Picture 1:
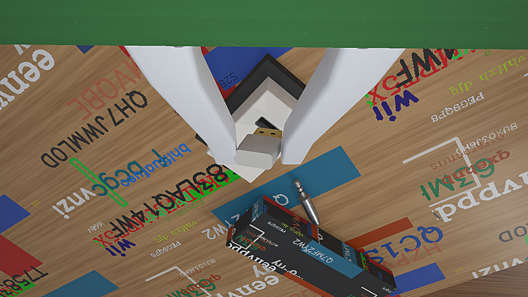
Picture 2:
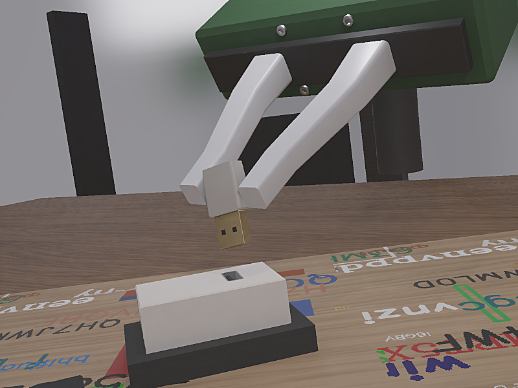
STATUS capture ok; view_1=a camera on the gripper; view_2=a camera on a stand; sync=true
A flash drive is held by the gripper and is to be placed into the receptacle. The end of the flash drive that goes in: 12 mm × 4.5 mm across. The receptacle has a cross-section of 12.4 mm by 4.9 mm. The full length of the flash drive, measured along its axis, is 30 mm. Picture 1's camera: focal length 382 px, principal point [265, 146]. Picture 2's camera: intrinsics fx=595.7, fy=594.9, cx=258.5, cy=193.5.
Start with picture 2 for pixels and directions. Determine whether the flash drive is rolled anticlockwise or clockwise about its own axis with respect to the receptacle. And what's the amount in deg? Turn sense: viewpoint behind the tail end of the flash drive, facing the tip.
Anticlockwise, 39.4°

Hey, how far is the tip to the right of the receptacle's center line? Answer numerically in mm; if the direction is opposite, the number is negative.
2.8

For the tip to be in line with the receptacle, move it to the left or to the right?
Left

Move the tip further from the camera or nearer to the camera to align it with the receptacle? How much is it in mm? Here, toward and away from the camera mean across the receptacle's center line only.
Nearer, 1.8 mm

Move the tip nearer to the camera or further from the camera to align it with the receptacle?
Nearer

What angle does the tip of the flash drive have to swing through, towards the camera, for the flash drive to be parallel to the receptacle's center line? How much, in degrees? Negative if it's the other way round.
-15.2

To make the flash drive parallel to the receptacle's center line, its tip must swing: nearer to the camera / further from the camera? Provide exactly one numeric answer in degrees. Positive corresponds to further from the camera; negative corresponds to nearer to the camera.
15.2
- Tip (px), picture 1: [269, 133]
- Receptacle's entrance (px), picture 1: [268, 127]
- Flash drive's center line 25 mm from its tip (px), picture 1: [256, 154]
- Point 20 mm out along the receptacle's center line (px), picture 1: [266, 150]
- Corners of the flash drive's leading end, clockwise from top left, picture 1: [257, 126], [282, 130], [281, 139], [257, 135]
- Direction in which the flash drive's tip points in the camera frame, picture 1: [0.23, -0.39, 0.89]
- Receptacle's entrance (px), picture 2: [232, 275]
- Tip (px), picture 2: [235, 246]
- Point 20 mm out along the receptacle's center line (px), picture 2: [224, 221]
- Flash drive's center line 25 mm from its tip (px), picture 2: [223, 178]
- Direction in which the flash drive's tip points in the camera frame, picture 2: [0.18, 0.97, -0.15]
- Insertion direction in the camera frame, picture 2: [0.13, 0.98, 0.12]
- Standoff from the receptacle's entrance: 10.1 mm
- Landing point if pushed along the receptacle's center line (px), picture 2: [239, 273]
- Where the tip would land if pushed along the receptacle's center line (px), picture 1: [270, 122]
